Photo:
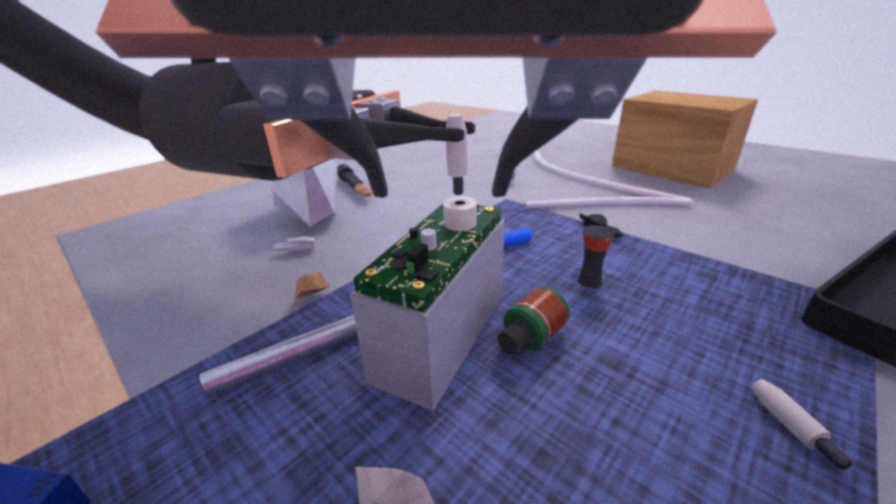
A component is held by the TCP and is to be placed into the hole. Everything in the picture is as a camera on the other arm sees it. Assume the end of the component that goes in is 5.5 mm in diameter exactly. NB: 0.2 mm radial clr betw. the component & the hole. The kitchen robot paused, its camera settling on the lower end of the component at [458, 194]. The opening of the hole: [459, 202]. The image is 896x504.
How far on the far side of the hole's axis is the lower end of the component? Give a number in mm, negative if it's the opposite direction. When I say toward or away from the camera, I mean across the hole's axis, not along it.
1.3
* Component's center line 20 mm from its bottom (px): [456, 156]
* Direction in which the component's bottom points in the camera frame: [0.06, 0.88, 0.46]
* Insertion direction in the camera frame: [0.03, 0.88, 0.48]
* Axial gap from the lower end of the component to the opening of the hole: 4.4 mm
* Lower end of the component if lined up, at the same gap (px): [459, 195]
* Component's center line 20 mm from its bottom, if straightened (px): [457, 156]
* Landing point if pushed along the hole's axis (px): [458, 201]
